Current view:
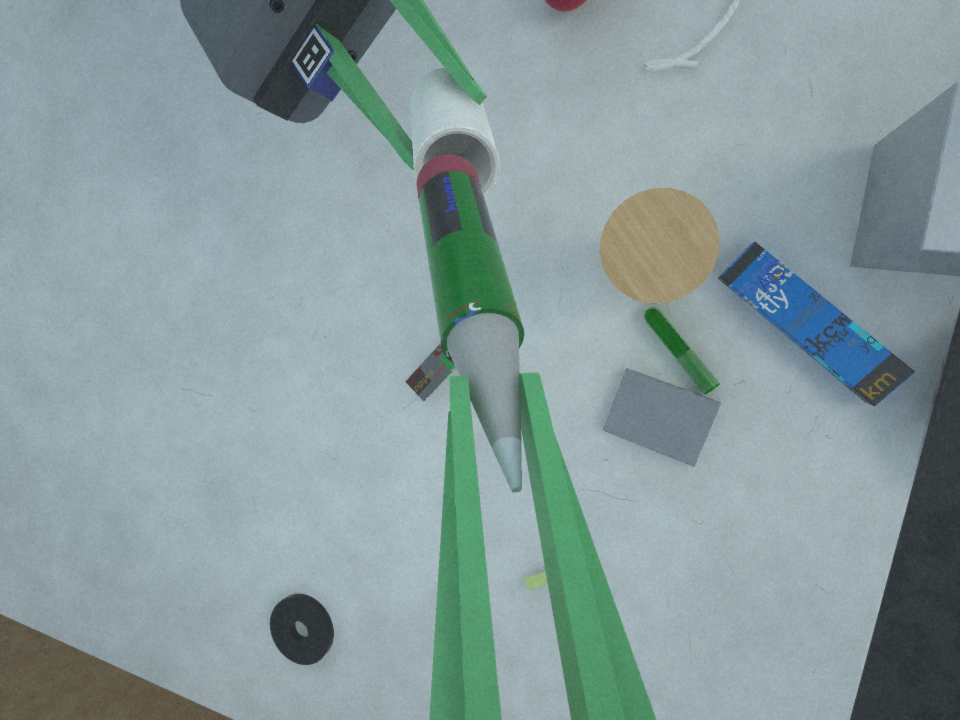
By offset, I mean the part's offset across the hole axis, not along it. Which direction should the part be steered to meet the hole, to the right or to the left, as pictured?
It should be steered to the right.
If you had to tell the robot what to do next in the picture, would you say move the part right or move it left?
I'd say move it right.
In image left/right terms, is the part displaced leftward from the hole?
Yes
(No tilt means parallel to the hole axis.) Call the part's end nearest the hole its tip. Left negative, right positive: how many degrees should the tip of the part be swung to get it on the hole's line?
2°
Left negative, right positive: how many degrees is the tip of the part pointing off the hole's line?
-2°
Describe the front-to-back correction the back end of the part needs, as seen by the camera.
Leaning toward the camera
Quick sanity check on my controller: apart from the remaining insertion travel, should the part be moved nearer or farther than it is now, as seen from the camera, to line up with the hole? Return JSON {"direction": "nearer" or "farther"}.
{"direction": "farther"}
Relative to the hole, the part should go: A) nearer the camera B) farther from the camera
B
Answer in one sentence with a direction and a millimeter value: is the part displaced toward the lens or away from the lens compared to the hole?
It is displaced 2 mm toward the lens.
